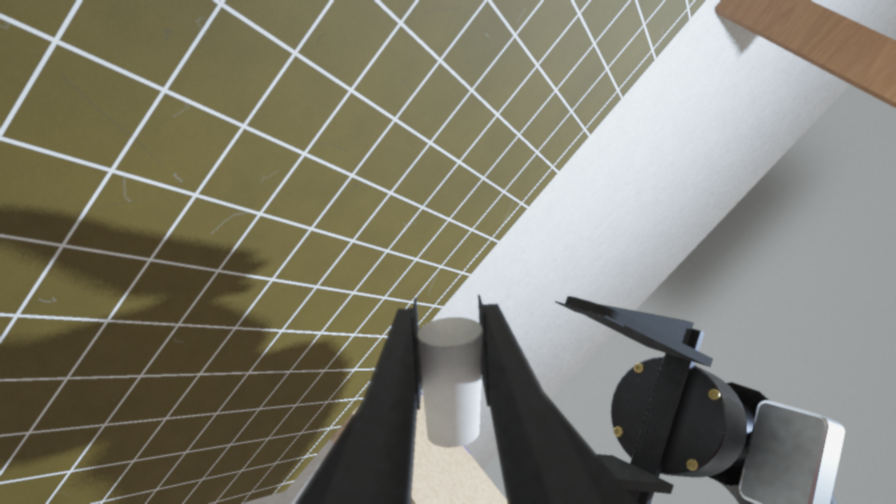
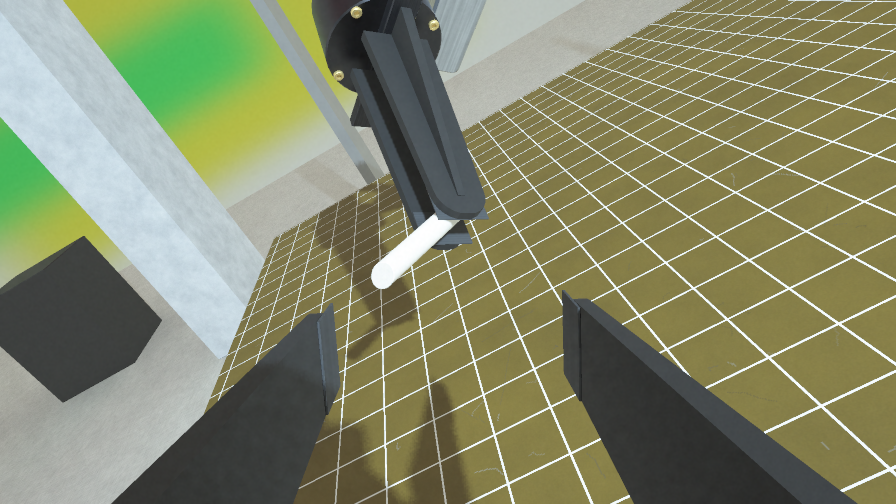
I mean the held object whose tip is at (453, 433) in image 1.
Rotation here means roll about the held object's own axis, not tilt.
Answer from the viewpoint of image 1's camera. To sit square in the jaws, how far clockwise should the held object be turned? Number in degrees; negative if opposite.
5

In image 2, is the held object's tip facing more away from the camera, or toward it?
Toward
